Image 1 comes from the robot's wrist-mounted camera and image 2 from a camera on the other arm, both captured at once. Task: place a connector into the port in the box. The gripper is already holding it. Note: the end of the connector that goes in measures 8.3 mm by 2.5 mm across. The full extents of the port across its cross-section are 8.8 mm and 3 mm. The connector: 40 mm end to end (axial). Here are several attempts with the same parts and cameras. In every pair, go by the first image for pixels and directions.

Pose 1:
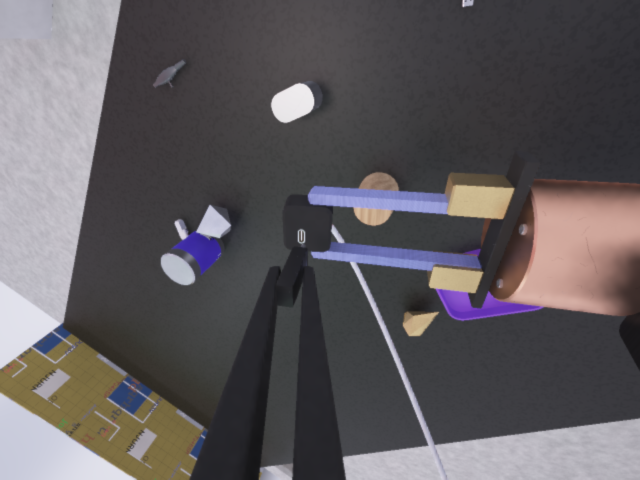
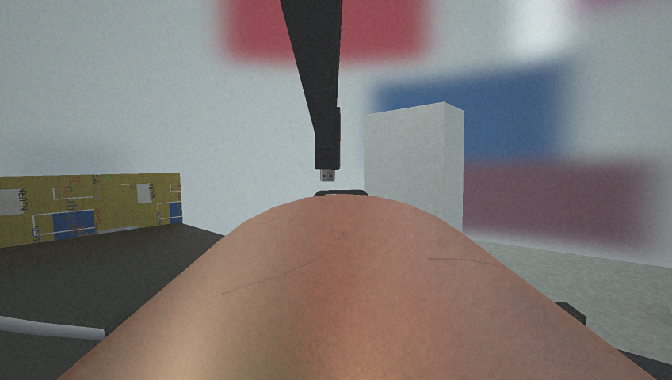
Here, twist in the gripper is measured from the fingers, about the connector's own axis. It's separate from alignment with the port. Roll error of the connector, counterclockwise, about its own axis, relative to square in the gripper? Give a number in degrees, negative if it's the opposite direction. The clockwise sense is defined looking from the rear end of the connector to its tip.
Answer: -0.5

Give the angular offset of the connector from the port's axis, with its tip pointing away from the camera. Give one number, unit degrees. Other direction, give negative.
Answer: 1.6

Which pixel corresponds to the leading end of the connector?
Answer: (303, 249)

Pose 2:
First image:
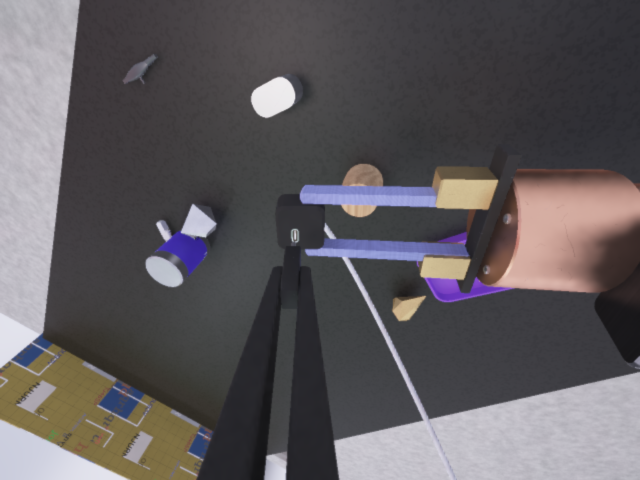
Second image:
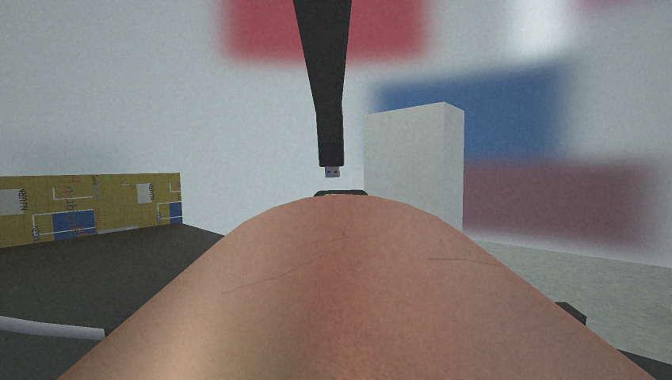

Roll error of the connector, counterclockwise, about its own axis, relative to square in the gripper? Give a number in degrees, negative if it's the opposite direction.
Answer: 0.0

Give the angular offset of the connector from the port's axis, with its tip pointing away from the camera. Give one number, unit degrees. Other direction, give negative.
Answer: 0.0

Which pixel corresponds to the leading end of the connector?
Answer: (294, 246)

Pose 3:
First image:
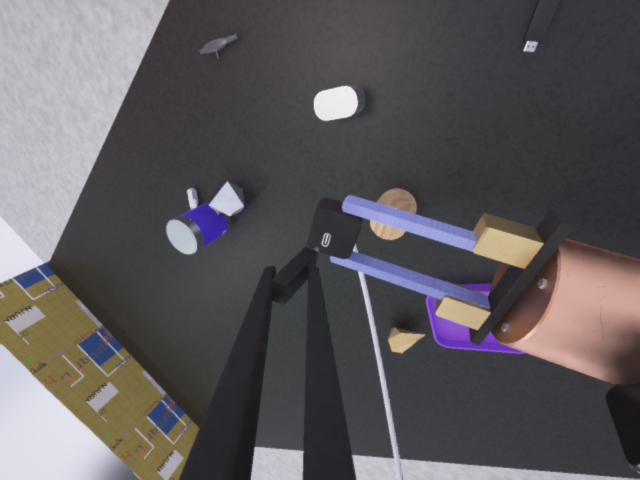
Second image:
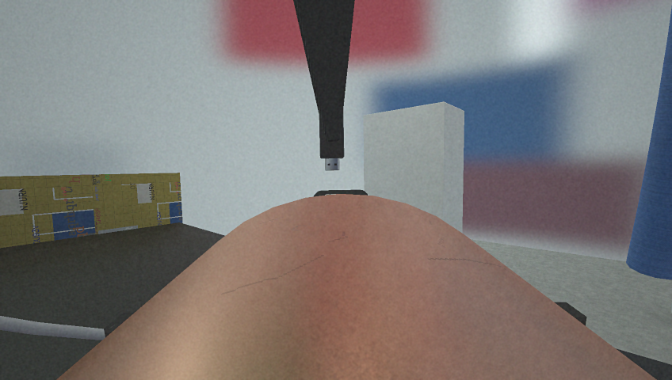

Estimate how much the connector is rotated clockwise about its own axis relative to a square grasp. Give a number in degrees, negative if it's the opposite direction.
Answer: 7.4

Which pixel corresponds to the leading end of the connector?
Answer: (316, 252)
